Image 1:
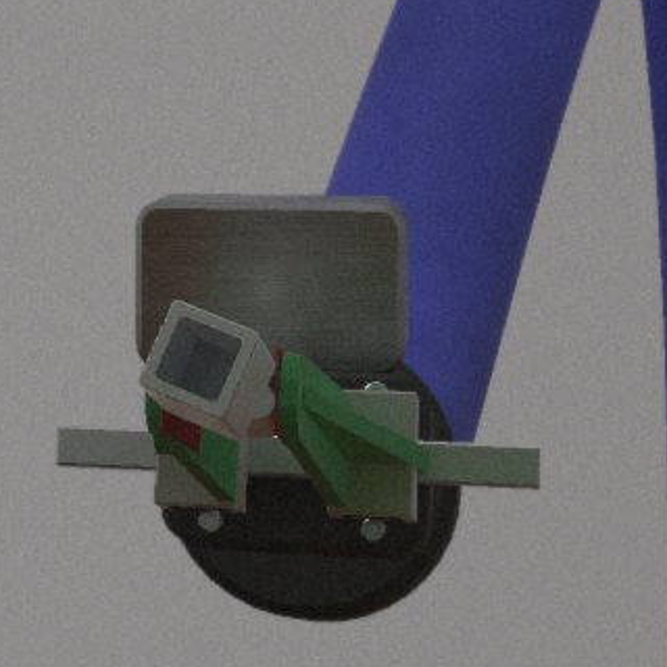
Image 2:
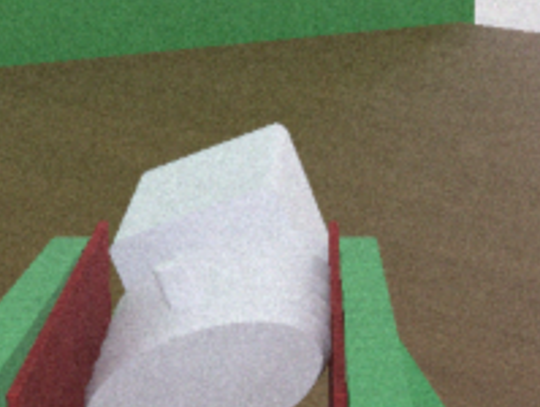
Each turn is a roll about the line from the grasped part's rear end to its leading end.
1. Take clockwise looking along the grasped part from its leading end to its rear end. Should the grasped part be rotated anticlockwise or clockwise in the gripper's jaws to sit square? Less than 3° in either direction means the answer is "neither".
anticlockwise
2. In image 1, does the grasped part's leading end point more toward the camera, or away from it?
toward
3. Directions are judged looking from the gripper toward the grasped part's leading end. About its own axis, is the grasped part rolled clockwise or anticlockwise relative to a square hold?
anticlockwise
